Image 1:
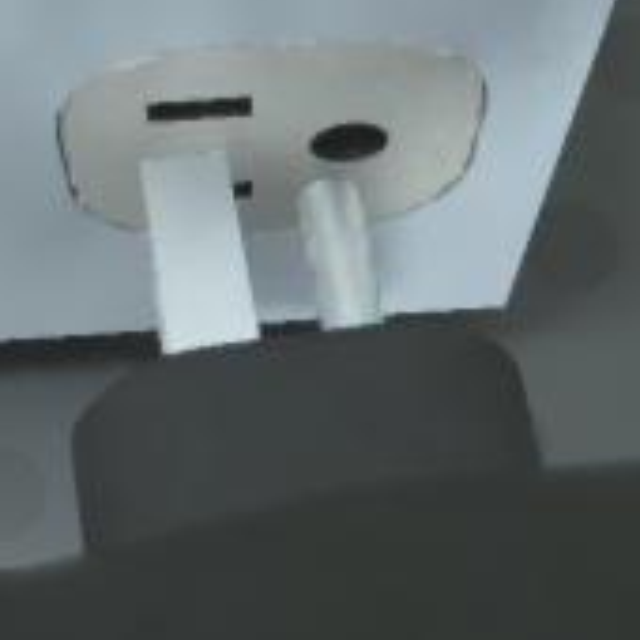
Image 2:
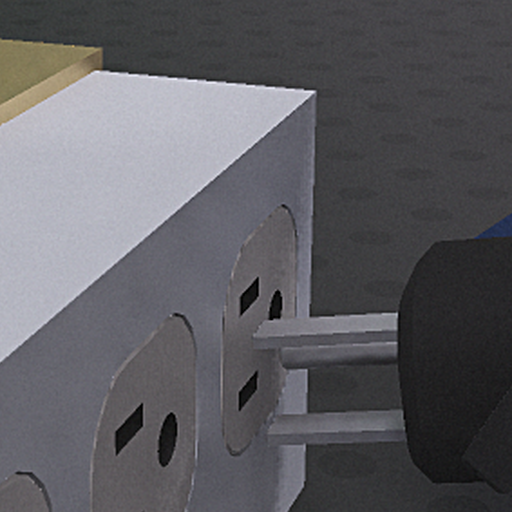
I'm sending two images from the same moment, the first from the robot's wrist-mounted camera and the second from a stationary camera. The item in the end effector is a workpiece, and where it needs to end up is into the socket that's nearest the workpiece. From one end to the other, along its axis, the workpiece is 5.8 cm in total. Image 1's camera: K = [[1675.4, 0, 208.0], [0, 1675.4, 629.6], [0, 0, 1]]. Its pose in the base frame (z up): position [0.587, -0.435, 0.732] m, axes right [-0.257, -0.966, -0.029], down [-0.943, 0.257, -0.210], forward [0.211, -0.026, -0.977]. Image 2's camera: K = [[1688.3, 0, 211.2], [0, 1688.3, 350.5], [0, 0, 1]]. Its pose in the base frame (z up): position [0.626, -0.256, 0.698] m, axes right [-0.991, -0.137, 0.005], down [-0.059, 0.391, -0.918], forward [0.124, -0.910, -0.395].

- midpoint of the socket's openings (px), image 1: (270, 148)
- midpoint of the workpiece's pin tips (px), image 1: (250, 201)
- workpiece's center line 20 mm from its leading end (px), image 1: (292, 428)
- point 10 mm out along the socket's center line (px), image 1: (279, 272)
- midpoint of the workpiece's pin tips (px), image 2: (272, 368)
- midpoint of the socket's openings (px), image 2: (261, 329)
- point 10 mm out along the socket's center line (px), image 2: (337, 339)
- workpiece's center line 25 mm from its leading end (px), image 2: (470, 358)
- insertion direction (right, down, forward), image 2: [-0.94, -0.14, 0.30]
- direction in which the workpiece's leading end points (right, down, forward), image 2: [-0.96, 0.05, 0.29]
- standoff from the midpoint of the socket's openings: 2 mm
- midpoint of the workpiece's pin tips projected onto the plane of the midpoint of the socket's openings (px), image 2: (256, 365)
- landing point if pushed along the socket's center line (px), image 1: (249, 177)
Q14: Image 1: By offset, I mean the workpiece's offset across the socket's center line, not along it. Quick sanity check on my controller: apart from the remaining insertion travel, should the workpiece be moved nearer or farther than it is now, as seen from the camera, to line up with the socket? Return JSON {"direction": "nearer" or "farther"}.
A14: {"direction": "nearer"}
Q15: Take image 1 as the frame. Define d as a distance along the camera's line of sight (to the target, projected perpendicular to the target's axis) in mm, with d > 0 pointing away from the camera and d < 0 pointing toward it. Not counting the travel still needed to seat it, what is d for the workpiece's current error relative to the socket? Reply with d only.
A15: 4
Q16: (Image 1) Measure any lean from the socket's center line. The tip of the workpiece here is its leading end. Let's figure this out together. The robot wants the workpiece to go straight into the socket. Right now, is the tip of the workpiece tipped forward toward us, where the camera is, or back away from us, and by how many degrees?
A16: Back away from us, 9 degrees.
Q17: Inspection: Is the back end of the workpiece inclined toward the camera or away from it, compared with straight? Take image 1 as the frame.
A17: The back end is inclined 9° toward the camera.
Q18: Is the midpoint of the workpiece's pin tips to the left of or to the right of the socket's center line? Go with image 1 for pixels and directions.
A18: left
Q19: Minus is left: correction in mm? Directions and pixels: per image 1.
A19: 2 mm
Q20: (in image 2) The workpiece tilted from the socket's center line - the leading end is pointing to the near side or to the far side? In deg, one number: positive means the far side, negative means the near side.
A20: -1
